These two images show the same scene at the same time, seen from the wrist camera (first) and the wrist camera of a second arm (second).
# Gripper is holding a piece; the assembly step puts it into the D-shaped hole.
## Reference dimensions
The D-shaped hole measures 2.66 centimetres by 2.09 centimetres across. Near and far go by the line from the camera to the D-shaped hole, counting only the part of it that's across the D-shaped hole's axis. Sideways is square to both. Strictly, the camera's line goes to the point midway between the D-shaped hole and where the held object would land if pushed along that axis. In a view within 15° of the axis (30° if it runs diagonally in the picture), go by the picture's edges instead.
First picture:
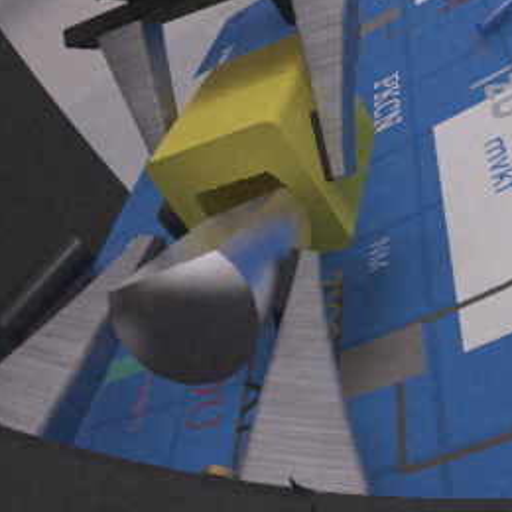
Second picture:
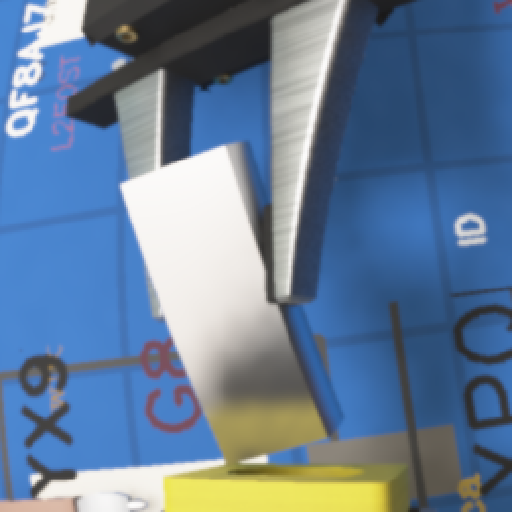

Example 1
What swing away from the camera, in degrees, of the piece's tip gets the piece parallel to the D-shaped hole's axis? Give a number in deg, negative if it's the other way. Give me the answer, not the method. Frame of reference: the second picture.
-19.8
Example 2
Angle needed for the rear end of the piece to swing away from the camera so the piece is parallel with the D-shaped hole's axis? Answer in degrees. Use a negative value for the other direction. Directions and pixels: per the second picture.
+19.8
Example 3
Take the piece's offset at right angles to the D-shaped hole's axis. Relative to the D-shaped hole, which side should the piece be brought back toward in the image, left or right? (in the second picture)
Right
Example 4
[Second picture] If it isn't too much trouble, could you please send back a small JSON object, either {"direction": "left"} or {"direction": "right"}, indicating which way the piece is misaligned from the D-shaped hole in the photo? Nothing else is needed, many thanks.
{"direction": "left"}
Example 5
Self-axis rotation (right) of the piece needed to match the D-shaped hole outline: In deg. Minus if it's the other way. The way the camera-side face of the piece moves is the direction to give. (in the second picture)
-0.8
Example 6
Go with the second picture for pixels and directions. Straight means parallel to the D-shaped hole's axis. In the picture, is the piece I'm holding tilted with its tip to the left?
No
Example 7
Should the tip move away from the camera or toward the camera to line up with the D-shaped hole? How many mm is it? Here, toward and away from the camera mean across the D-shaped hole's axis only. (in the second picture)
toward, 4.0 mm
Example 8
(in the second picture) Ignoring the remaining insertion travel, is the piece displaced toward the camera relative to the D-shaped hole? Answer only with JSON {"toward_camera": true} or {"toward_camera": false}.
{"toward_camera": false}
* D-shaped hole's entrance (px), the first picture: (246,206)
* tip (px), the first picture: (257,231)
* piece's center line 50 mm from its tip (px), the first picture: (192,300)
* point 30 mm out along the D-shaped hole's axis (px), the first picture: (210,293)
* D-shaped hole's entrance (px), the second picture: (296,471)
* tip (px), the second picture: (282,435)
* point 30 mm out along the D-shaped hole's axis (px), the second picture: (295,320)
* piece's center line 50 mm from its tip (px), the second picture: (194,196)
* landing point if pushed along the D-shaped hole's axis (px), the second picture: (284,470)
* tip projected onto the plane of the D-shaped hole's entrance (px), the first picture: (264,212)
